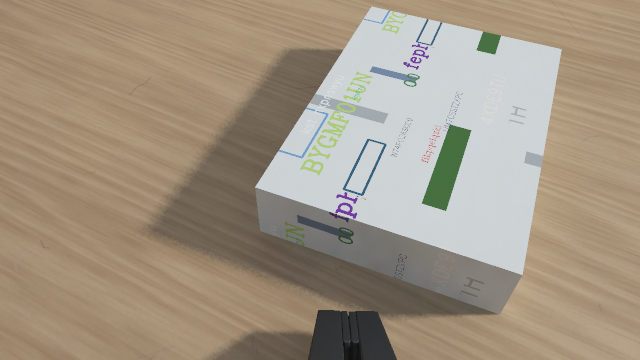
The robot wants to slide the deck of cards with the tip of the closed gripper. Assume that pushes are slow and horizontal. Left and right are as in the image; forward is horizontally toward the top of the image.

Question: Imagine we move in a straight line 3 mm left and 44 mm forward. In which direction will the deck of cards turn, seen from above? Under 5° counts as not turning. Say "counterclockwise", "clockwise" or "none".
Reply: clockwise

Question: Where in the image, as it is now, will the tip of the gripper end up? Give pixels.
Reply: [331, 188]

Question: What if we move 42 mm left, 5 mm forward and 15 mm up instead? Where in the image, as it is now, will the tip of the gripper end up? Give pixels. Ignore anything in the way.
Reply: [164, 274]

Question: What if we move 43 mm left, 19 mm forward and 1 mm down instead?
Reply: [182, 263]

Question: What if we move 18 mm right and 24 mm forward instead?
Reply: [410, 245]
